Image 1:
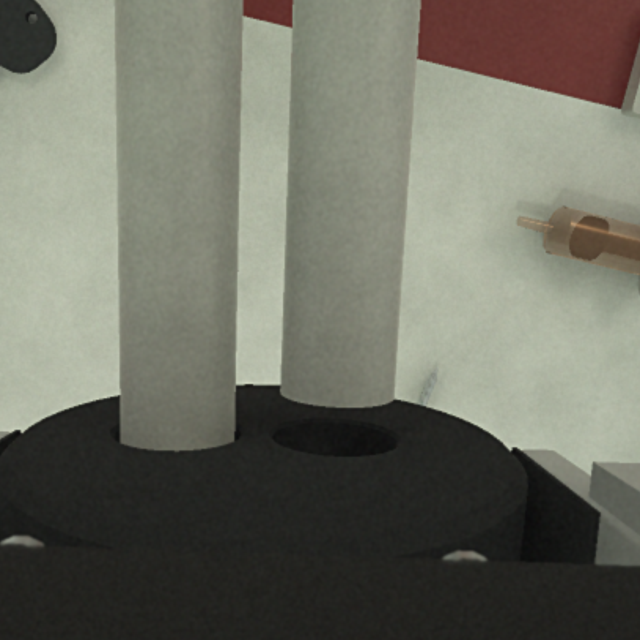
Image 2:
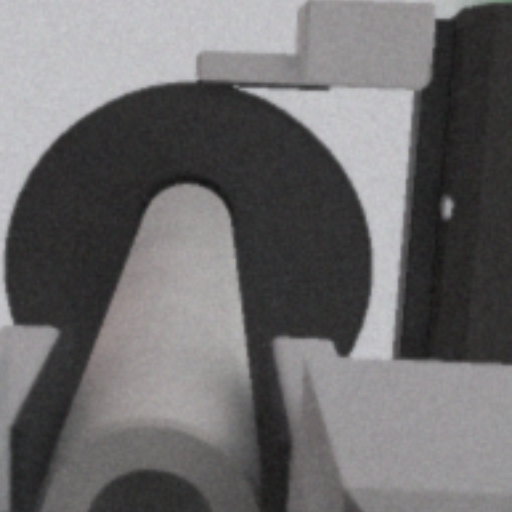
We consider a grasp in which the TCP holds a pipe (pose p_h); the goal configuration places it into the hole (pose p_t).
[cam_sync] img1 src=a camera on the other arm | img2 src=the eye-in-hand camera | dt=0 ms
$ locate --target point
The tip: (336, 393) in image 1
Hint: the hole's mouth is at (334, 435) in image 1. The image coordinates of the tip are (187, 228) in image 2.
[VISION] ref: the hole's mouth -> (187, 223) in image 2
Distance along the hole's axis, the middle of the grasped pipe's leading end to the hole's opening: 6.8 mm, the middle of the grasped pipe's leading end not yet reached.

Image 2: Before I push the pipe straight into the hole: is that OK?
Yes. It's lined up and straight, so guide it straight in.
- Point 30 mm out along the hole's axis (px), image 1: (344, 242)
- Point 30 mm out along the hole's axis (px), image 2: (184, 250)
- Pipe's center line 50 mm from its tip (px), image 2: (180, 283)
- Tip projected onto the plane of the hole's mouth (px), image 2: (187, 223)
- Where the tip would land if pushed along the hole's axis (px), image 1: (334, 435)
